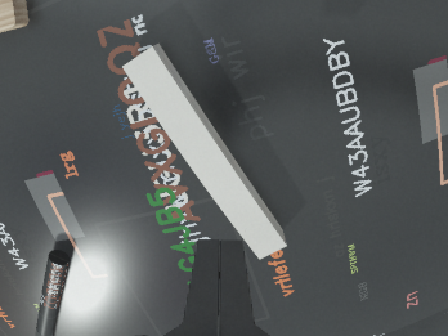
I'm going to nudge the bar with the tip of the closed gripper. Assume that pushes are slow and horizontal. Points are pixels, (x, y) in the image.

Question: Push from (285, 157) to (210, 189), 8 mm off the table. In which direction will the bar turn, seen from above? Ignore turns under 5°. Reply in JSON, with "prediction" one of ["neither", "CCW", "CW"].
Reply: {"prediction": "CW"}
